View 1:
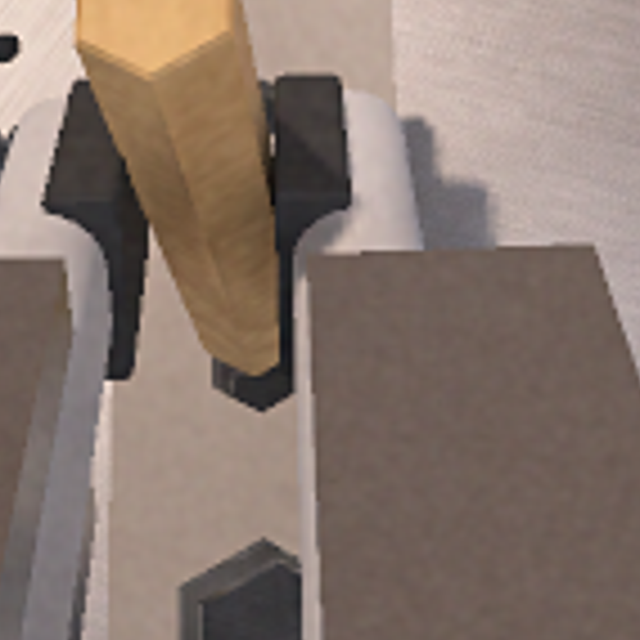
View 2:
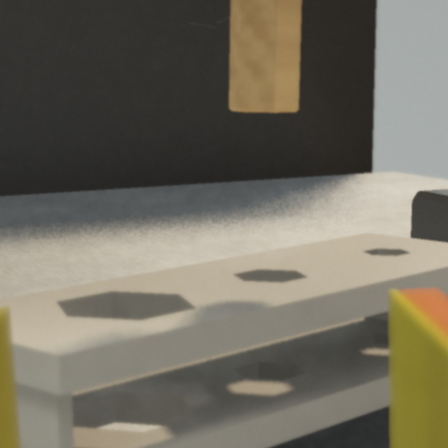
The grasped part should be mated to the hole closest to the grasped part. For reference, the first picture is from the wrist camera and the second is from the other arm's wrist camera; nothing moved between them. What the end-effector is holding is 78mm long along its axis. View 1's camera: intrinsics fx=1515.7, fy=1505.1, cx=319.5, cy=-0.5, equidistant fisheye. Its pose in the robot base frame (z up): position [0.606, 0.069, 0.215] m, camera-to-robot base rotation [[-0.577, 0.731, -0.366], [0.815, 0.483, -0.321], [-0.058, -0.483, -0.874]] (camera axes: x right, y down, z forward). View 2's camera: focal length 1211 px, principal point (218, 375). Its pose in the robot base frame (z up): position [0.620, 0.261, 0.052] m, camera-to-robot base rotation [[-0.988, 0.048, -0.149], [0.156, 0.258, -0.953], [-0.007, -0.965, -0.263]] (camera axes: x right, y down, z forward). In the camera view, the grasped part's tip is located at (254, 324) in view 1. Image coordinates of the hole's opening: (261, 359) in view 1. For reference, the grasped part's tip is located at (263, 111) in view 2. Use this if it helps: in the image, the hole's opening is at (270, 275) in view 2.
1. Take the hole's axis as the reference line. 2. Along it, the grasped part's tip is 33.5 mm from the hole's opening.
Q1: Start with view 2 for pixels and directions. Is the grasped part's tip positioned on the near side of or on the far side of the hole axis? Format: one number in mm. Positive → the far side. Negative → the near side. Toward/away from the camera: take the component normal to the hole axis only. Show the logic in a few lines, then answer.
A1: View 2: leading end at (263, 111), hole at (270, 275)
View 1: leading end at (254, 324), hole at (261, 359)
Let g be the gap along the axis, d the offset away from view 2's camera, and s the offset to the right in view 2
s ≈ -1.4 mm
In view 2 it looks 32.0 mm out along the axis: 0.98 g + 0.18 d = 32.0
In view 1 it looks 4.4 mm out along the axis: 0.28 g + 0.88 d + 0.39 s = 4.4
Solving: g = 33.6 mm, d = -5.1 mm
Final answer: -5.1
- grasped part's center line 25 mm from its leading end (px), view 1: (231, 251)
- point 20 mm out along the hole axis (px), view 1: (246, 319)
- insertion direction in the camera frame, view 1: [0.06, 0.48, 0.87]
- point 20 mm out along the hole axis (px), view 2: (270, 178)
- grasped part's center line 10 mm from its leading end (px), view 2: (264, 58)
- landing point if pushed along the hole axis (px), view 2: (263, 280)
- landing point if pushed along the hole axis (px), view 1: (277, 390)
